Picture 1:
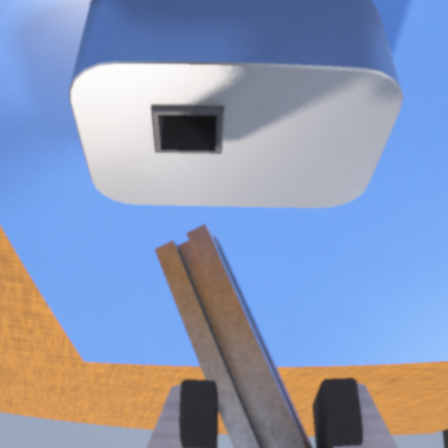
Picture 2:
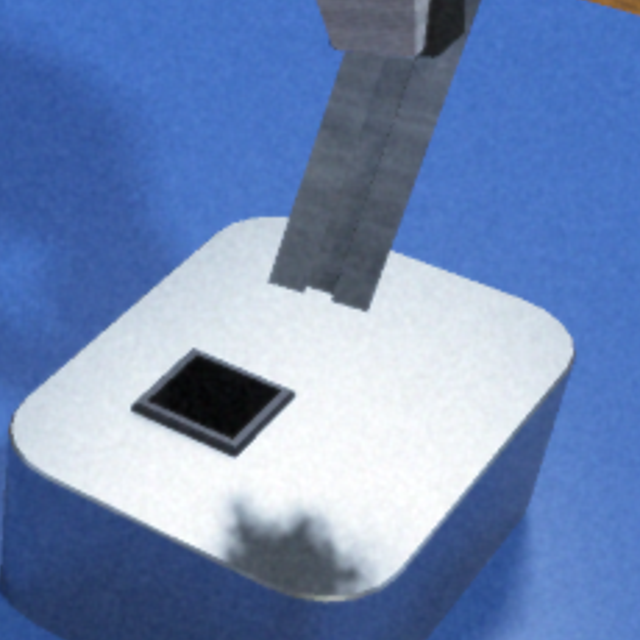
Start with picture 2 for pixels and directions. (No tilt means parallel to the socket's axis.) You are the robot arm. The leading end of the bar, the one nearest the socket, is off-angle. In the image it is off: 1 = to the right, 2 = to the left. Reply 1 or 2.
2

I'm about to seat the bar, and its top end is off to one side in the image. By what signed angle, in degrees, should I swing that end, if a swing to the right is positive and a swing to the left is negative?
-9°

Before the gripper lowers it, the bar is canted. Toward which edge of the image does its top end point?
Right

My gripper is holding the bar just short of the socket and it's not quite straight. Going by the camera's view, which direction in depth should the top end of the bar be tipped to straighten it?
Toward the camera

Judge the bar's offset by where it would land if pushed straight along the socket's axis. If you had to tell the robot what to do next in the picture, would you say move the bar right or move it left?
I'd say move it left.

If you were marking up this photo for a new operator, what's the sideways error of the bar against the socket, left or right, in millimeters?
Right, 8.8 mm

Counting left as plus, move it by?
8.8 mm

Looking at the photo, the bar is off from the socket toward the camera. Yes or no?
Yes

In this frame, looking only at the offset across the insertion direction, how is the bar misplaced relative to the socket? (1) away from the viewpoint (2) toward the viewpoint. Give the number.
2

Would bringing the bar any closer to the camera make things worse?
Yes
